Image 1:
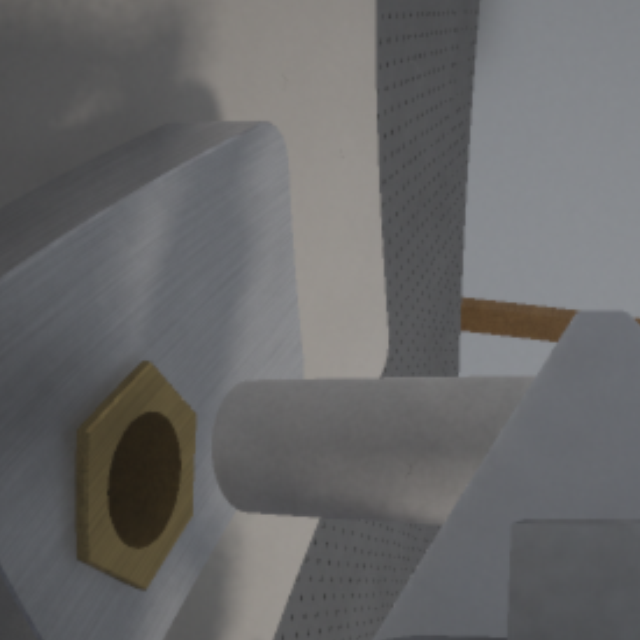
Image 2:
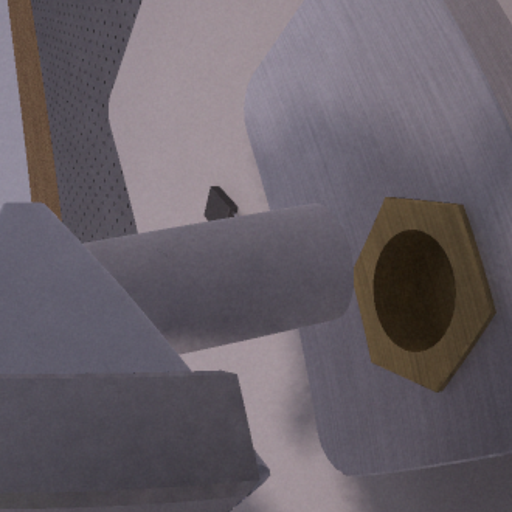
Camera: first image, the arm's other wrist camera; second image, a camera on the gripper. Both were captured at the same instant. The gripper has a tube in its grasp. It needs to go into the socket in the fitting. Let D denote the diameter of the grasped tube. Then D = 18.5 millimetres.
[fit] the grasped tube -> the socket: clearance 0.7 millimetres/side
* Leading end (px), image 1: (251, 446)
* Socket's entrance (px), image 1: (146, 480)
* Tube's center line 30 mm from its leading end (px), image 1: (450, 451)
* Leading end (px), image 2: (323, 261)
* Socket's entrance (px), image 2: (411, 291)
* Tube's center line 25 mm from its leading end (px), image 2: (176, 290)
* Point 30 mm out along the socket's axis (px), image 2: (265, 302)
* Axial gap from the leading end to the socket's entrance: 14.9 mm
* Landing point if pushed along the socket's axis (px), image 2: (388, 259)
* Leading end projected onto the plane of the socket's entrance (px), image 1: (163, 432)
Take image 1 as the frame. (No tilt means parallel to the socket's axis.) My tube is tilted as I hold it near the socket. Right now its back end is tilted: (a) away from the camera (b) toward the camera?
b
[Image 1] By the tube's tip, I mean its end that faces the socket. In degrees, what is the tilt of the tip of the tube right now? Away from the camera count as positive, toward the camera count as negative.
+10.7°
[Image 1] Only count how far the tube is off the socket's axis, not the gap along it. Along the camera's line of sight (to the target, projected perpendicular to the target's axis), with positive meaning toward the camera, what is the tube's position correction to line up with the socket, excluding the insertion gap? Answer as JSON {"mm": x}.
{"mm": 2.7}
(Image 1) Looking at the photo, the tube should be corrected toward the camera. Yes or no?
Yes
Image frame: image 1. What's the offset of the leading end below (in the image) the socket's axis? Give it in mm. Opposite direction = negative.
-7.3
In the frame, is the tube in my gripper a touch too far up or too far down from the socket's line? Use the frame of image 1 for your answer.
up
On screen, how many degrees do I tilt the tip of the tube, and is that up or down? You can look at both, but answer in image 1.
5.4°, up
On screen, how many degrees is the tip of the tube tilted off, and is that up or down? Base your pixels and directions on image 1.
5.4°, down
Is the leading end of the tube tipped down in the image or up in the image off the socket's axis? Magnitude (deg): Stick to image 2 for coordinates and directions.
Up, 7.5°
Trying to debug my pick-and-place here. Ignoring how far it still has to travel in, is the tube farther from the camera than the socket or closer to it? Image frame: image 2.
Farther
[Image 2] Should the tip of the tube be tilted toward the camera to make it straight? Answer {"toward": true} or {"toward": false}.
{"toward": false}
